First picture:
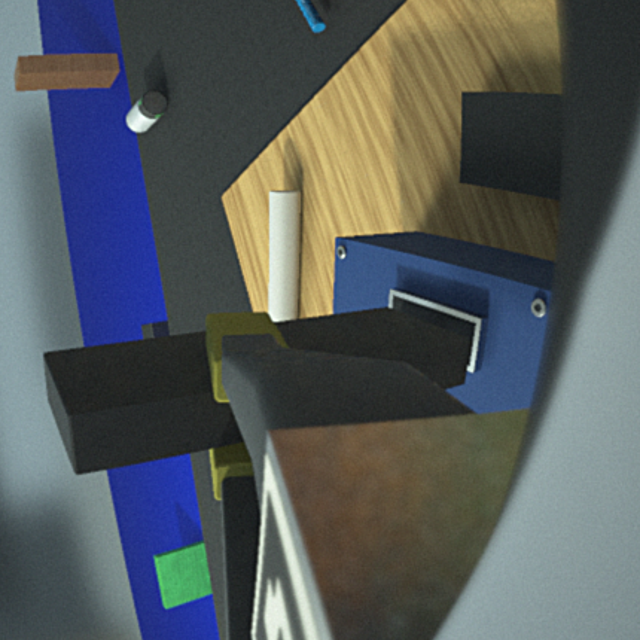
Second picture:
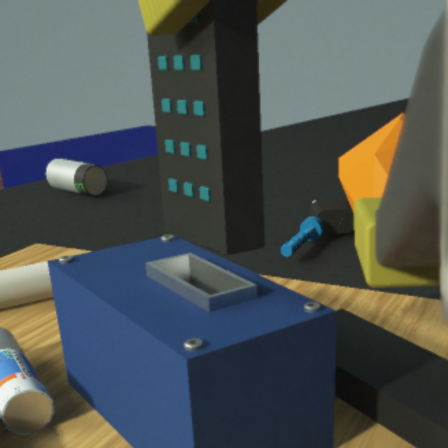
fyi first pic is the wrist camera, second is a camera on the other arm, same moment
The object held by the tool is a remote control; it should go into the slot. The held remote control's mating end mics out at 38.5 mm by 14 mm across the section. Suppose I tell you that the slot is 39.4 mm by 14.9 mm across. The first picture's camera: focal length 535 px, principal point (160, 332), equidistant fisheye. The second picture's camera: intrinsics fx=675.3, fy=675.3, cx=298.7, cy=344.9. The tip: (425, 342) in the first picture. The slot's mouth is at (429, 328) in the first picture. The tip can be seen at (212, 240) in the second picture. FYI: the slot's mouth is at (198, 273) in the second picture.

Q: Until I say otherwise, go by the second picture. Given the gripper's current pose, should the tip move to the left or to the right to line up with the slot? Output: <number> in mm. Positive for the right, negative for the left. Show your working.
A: Tip at (212, 240), slot at (198, 273)
Gap along the axis ≈ 14.2 mm
Pushed straight in, it lands at (215, 281)
Its miss has a component of 16.3 px to the right
Scale that way ≈ 2.98 px/mm
Offset = 16.3 / 2.98 = 5.5 mm
=> -5.5
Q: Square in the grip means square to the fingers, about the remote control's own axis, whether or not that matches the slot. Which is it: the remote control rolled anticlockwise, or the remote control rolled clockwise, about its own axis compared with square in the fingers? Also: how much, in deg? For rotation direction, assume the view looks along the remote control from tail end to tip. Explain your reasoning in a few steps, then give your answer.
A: Across its tip, its midline runs from (195, 243) to (229, 236)
Square in the fingers, that would run from (195, 243) to (229, 236)
So it's rolled about 0°
=> 0°
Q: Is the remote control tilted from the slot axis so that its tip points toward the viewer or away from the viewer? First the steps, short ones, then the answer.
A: If it were straight, the remote control would be seen about 73° from end-on
It's seen about 76° from end-on
Its tail end leans 76 - 73 = 3° away from the viewer, so its tip points toward the viewer
=> Toward
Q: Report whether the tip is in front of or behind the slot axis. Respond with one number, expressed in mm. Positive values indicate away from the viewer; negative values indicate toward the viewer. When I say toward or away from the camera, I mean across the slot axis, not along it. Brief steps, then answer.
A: The second picture: tip at (212, 240), slot at (198, 273)
The first picture: tip at (425, 342), slot at (429, 328)
Let g be the gap along the axis, d the offset away from the second picture's camera, and s the offset to the right in the second picture
s ≈ 5.5 mm
In the second picture it looks 10.4 mm out along the axis: 0.94 g + 0.34 d = 10.4
In the first picture it looks 4.1 mm across the axis (down is positive): -0.83 d - 0.55 s = 4.1
Solving: g = 14.2 mm, d = -8.6 mm
=> -8.6
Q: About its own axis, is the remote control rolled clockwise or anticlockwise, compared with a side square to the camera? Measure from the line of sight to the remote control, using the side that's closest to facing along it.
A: Anticlockwise
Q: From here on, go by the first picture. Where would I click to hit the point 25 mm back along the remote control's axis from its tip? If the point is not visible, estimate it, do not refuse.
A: (368, 353)
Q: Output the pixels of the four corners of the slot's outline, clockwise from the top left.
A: (392, 294), (476, 323), (469, 366), (389, 332)
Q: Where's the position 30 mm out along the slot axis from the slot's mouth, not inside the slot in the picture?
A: (370, 342)
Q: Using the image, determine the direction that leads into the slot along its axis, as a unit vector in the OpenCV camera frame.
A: [0.93, -0.16, 0.34]
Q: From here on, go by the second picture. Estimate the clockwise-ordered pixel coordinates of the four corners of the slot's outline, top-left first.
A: (152, 263), (188, 254), (249, 284), (210, 295)
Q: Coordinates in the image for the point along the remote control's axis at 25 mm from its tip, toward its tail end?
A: (207, 160)
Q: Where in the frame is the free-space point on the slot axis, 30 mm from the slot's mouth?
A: (192, 185)
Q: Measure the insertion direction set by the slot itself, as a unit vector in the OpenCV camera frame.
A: [0.00, 0.90, 0.44]
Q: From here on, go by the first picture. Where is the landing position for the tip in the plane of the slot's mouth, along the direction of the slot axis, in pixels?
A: (451, 335)
